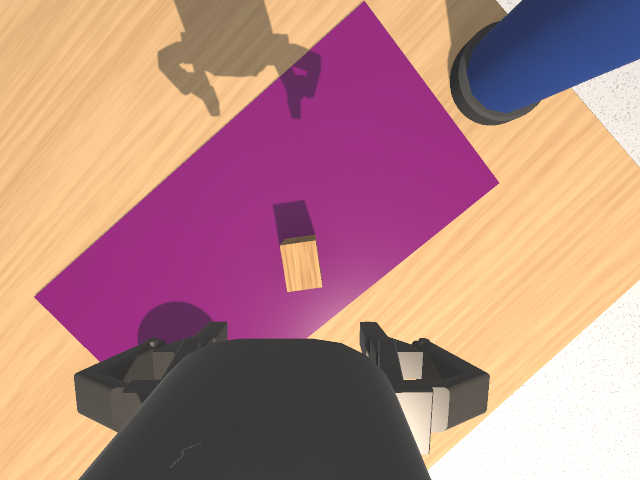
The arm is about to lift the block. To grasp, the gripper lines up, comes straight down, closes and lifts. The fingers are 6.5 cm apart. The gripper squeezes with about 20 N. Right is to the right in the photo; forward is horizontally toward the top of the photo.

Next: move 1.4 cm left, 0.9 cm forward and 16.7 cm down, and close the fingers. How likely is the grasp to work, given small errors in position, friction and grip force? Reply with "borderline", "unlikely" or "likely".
likely
